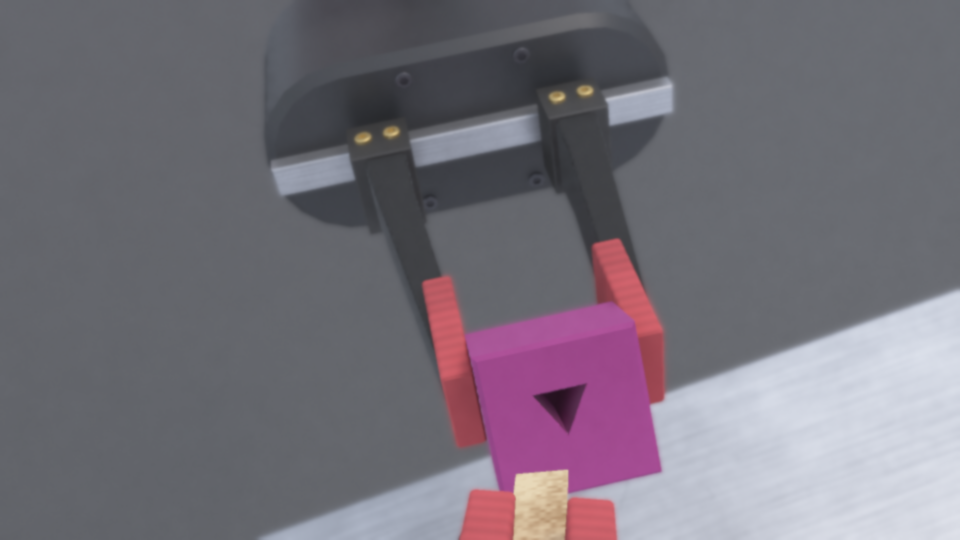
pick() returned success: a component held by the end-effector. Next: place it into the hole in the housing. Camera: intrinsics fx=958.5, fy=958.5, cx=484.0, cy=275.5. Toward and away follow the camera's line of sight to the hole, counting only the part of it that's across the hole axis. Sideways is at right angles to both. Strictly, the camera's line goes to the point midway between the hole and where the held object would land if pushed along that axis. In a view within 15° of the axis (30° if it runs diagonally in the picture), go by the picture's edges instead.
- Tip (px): [543, 485]
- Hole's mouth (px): [562, 404]
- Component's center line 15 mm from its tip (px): [541, 530]
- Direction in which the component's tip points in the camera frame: [0.09, -0.25, 0.96]
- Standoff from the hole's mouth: 2.51 cm
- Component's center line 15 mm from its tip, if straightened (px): [557, 521]
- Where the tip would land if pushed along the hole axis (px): [525, 438]
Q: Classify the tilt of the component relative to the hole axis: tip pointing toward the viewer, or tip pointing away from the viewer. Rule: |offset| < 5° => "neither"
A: neither
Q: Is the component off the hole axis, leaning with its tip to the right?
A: Yes
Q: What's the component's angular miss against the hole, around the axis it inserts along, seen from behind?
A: 4 degrees clockwise
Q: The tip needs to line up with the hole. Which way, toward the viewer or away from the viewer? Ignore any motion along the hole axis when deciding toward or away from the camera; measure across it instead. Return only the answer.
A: Toward
